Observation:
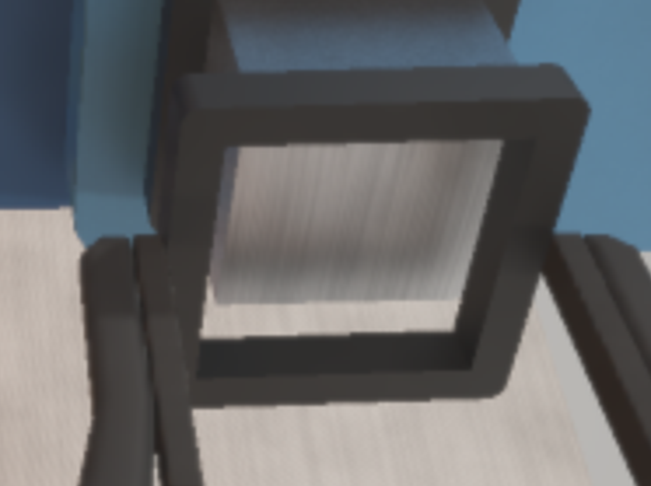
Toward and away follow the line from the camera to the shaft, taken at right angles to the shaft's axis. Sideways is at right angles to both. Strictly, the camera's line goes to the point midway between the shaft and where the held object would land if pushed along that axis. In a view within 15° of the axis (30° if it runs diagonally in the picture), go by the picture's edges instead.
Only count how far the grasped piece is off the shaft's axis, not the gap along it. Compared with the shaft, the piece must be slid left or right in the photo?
Right
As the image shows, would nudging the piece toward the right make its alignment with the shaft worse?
No
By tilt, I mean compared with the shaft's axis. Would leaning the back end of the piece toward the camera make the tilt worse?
Yes
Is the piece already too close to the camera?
Yes
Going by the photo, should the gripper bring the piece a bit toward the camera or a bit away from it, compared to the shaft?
A bit away from the camera, 2 mm.
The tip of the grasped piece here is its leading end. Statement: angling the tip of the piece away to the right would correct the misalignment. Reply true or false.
true
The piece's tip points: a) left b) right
a
